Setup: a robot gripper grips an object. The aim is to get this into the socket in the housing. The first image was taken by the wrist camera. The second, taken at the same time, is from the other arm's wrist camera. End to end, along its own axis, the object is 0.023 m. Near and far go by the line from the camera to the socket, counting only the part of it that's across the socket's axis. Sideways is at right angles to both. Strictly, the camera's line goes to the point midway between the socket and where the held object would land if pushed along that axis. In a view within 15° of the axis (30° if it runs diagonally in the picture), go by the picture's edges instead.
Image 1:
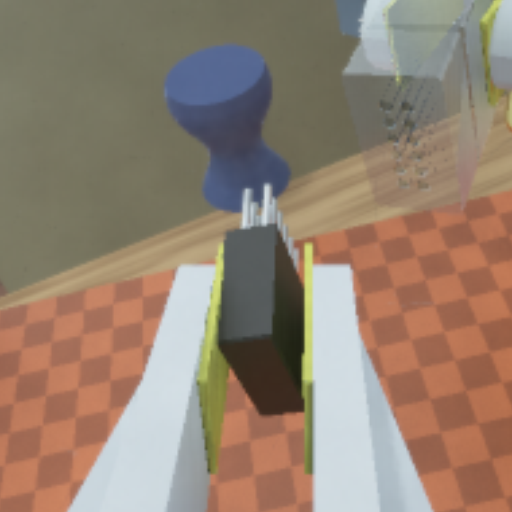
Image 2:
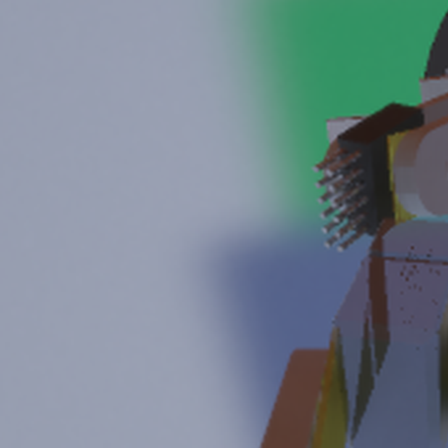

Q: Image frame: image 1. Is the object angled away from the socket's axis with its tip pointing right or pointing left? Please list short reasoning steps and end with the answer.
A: Tip at (272, 222)
20 mm back along its center line: (266, 359)
If it were straight, that would be at (202, 354)
The difference has a component of 59.9 px right
At about 9.01 px/mm, that's 59.9 / 9.01 = 6.6 mm
Its tail end leans asin(6.6 / 20) = 19° that way, so its tip points left
=> left
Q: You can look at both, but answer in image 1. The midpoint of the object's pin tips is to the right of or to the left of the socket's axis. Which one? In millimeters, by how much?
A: left, 10.8 mm
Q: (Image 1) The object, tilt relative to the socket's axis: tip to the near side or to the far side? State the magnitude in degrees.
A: far side, 10°
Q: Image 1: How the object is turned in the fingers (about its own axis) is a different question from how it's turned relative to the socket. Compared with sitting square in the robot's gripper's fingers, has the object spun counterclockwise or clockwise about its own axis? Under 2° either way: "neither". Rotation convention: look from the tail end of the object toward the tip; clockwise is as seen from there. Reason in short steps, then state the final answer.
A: Across its tip, its midline runs from (259, 224) to (285, 220)
Square in the fingers, that would run from (258, 222) to (286, 222)
So it's rolled about 14° counterclockwise
=> counterclockwise
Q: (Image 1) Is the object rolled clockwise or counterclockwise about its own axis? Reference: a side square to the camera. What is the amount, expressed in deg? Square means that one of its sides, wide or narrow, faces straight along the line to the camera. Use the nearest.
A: counterclockwise, 18°
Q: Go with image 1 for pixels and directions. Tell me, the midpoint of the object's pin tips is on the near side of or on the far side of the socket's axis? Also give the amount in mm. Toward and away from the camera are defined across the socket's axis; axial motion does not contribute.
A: far side, 14.0 mm
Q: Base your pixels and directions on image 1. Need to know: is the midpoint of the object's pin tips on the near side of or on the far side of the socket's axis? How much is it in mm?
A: far side, 14.0 mm
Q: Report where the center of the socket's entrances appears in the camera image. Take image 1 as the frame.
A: (405, 148)
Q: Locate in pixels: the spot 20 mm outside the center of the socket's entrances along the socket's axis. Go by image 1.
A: (349, 280)
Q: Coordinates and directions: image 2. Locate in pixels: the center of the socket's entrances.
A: (426, 289)
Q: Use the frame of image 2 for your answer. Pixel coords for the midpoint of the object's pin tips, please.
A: (328, 210)
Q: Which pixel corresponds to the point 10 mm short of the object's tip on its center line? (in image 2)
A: (367, 182)
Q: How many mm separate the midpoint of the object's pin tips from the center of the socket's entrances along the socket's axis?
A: 8.5 mm
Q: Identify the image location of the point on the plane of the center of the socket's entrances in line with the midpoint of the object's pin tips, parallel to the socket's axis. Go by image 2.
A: (309, 239)
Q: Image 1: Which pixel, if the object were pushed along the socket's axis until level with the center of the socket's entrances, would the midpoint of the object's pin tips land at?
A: (297, 175)
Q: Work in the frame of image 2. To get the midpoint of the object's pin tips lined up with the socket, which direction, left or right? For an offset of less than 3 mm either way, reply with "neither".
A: right
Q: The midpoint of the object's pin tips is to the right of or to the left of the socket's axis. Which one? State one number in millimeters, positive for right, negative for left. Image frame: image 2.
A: -17.6
